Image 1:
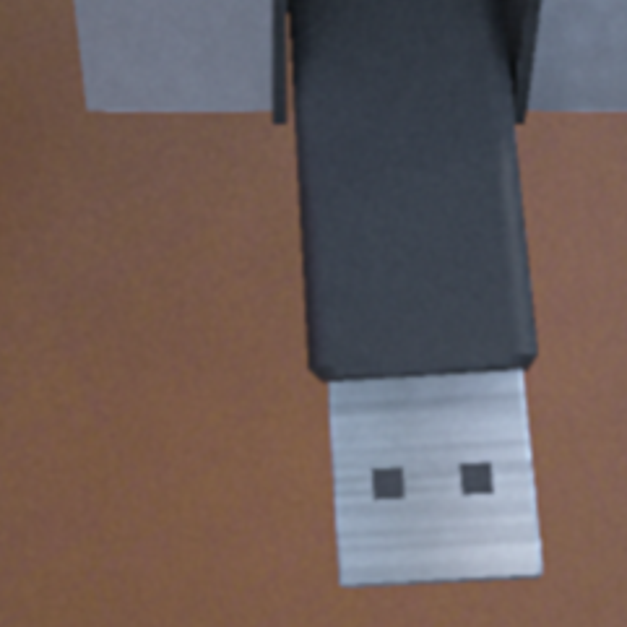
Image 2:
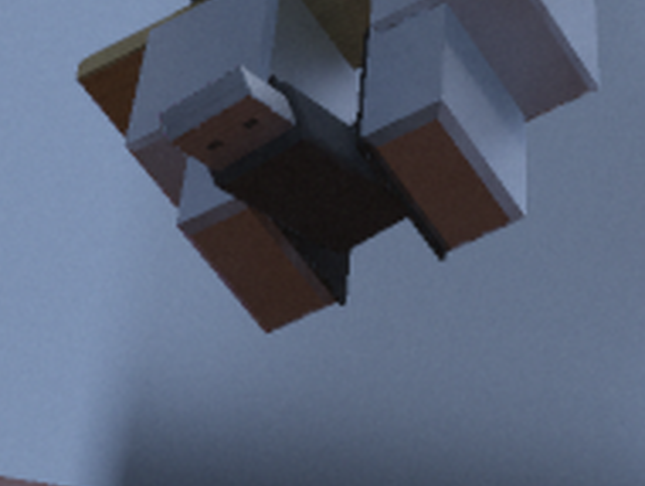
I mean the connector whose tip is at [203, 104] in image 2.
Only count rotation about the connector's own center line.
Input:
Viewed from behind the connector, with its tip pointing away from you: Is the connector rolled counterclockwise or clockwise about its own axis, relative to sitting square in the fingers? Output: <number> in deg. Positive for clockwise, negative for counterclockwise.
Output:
7
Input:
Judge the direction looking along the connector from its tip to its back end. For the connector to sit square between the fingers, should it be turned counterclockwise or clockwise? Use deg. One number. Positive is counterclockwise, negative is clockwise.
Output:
-7
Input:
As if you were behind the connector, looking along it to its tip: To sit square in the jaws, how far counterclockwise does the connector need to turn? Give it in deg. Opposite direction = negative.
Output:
7
